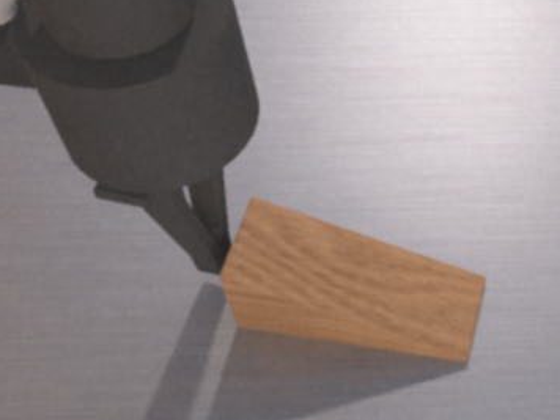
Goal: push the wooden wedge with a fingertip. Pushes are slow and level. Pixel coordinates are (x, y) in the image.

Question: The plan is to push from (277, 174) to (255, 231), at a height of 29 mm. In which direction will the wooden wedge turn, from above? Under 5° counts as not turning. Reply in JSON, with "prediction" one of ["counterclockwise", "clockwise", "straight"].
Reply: {"prediction": "counterclockwise"}
